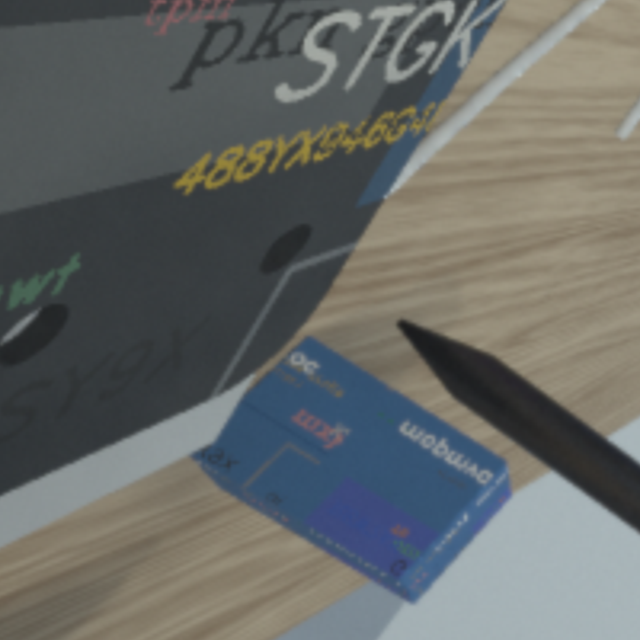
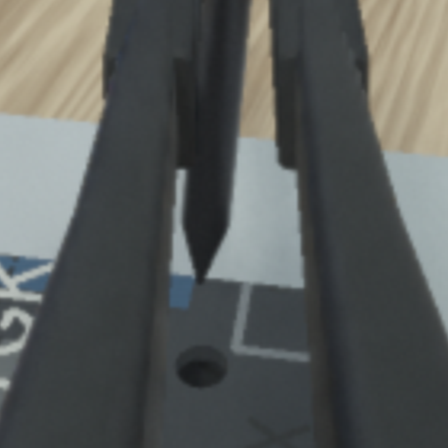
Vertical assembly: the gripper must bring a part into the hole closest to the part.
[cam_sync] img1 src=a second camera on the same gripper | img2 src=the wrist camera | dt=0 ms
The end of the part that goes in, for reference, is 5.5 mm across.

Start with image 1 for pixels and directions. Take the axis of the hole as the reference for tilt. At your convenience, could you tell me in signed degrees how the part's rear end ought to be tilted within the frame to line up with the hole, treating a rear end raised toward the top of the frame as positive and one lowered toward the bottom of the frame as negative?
+3°

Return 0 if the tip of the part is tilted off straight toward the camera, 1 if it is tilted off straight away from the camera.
0

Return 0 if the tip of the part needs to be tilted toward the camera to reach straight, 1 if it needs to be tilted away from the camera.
1
